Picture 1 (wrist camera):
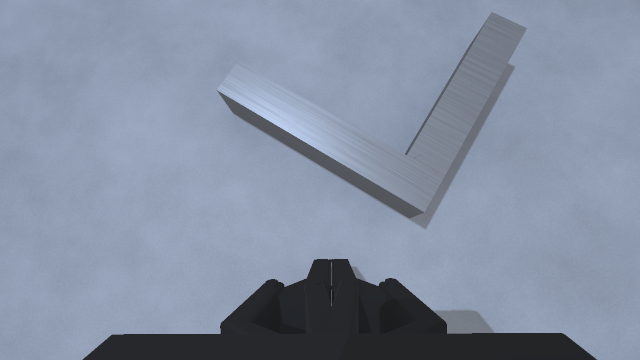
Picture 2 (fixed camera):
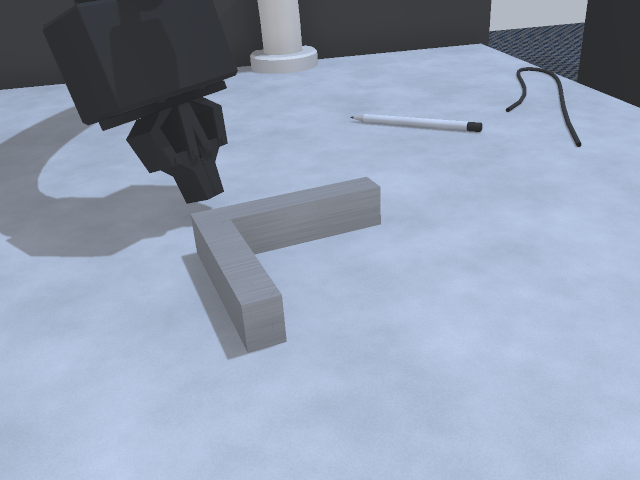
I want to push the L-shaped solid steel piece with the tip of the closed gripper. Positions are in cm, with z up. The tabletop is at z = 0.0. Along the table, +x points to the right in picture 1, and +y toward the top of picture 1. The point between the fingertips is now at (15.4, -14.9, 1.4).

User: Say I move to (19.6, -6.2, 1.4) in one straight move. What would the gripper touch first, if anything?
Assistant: The L-shaped solid steel piece

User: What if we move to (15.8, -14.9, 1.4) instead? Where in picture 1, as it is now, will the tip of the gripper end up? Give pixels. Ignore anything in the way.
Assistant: (340, 283)

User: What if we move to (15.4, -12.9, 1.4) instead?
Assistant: (331, 237)

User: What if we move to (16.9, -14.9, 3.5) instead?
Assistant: (369, 288)
